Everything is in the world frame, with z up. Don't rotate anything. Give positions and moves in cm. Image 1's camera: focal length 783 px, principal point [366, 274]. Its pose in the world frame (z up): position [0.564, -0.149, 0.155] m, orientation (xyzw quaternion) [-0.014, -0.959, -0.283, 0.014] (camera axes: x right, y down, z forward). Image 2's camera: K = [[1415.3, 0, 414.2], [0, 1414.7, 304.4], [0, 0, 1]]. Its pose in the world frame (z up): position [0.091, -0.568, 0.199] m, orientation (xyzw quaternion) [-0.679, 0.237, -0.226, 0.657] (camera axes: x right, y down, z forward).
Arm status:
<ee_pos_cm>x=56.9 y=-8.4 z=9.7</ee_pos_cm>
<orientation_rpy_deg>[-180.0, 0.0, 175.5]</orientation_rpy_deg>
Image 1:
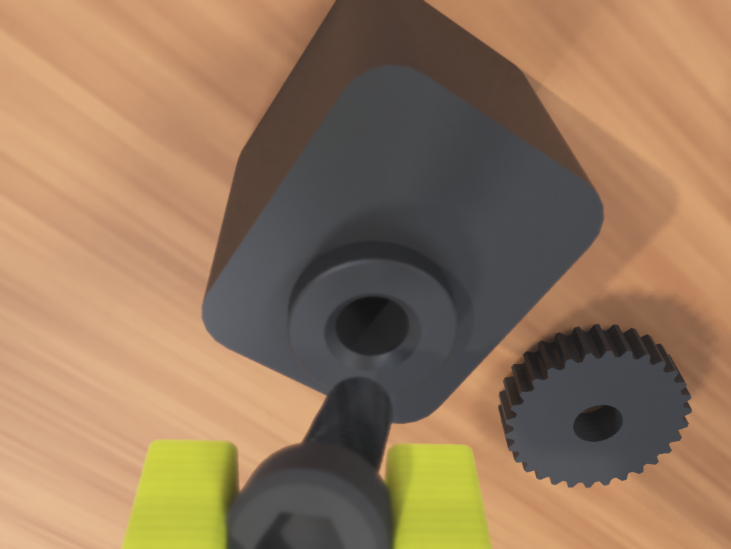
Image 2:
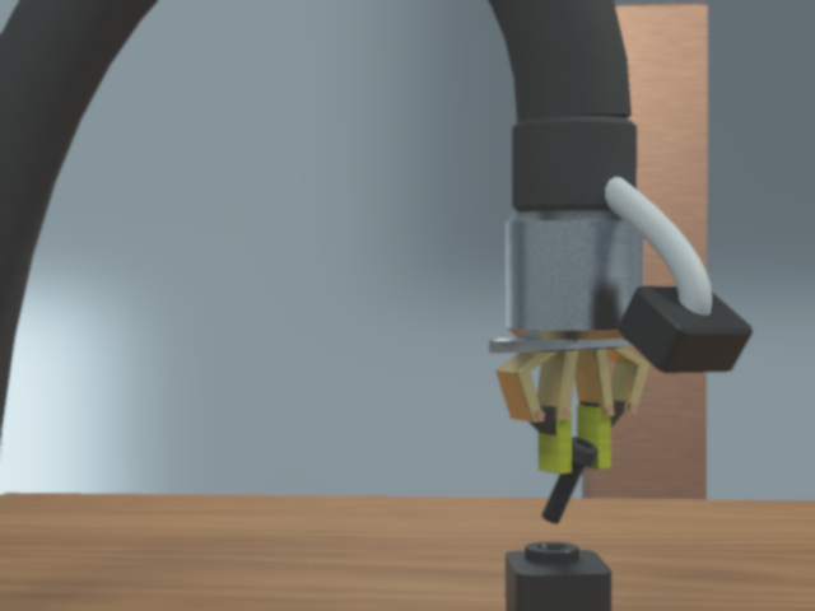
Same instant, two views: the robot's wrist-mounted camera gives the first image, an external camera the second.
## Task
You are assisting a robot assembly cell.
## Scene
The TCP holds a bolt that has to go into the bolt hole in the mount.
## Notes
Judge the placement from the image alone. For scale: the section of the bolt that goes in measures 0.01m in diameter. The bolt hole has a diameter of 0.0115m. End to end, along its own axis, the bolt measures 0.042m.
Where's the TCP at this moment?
x=56.9 y=-8.4 z=9.7
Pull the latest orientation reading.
[-180.0, 0.0, 175.5]
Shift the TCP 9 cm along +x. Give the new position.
x=65.9 y=-8.4 z=9.7
